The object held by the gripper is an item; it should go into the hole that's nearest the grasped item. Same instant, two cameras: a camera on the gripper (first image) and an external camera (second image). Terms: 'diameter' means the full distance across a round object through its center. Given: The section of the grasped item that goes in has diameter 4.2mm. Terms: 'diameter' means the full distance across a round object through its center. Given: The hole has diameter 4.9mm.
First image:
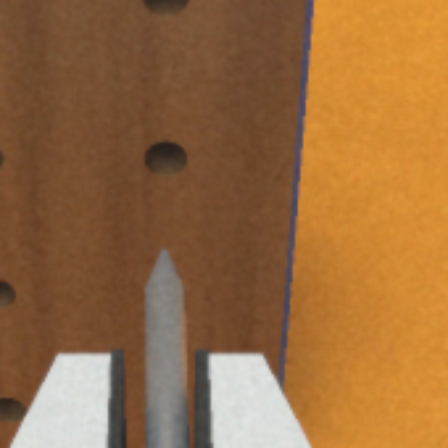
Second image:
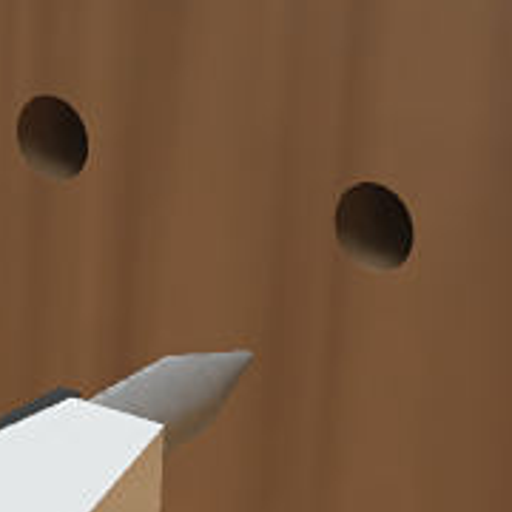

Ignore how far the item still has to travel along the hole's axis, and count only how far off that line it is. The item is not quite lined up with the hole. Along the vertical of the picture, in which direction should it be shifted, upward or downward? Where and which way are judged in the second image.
Upward

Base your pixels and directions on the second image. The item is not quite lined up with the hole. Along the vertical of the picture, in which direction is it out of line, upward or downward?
Downward

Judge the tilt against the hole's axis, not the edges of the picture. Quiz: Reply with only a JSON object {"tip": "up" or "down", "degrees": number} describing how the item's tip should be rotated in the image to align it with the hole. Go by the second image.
{"tip": "down", "degrees": 2}

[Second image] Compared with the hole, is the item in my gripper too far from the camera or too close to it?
It's too far from the camera.
